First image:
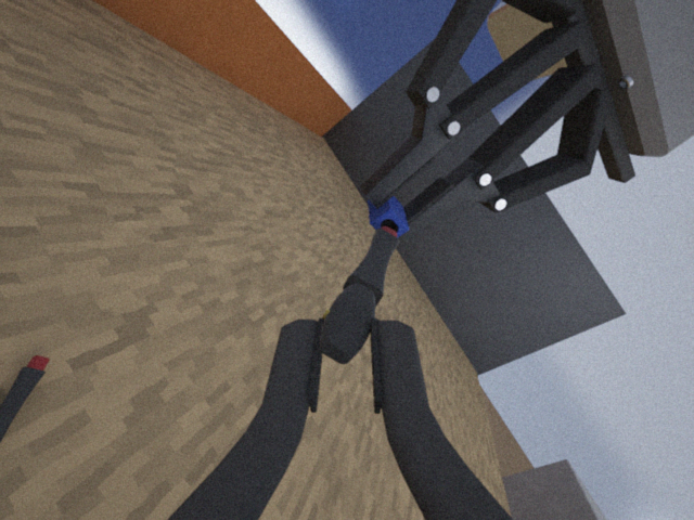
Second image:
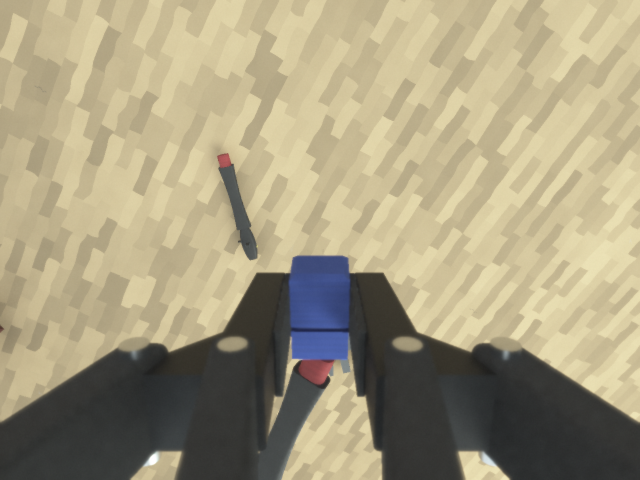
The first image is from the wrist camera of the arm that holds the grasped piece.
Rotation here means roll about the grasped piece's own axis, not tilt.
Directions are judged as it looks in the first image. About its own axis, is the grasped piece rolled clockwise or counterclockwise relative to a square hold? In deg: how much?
26° clockwise
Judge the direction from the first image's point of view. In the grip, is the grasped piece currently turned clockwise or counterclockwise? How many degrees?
26° clockwise
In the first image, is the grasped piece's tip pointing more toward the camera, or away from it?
away
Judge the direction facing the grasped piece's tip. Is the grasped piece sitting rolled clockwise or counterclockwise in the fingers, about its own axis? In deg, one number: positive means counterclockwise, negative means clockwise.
26
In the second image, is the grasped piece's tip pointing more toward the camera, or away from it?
toward
